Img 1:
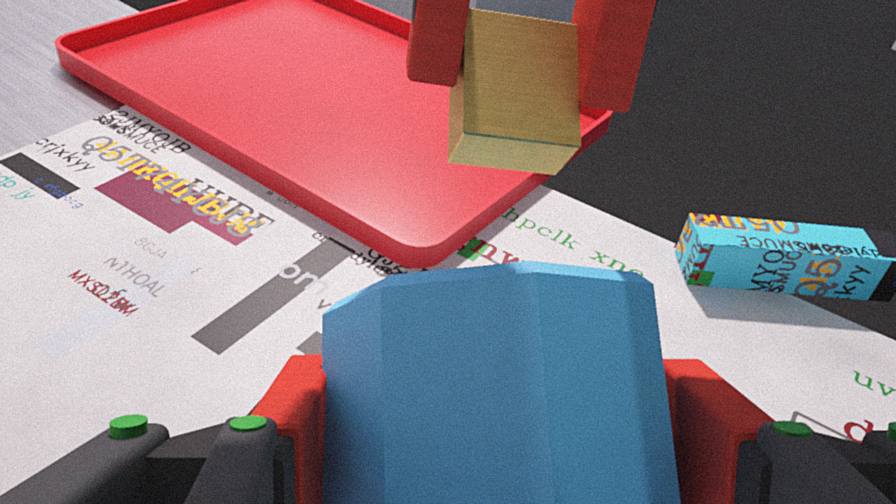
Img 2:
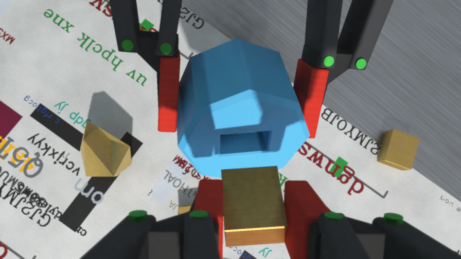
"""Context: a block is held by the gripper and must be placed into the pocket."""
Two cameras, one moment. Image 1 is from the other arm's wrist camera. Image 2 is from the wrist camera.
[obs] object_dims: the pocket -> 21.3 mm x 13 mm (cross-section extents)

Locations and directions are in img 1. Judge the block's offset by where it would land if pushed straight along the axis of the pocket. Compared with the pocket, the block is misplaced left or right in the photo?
Right
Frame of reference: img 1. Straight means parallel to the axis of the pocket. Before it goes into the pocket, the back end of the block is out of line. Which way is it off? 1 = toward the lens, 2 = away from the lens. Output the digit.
2
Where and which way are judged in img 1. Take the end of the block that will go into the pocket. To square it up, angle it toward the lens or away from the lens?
Away from the lens
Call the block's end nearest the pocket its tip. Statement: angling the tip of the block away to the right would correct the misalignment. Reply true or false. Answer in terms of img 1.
true
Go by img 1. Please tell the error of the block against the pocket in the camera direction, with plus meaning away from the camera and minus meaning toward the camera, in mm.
-7.5 mm
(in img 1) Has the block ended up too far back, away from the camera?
No
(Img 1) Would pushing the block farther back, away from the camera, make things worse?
No
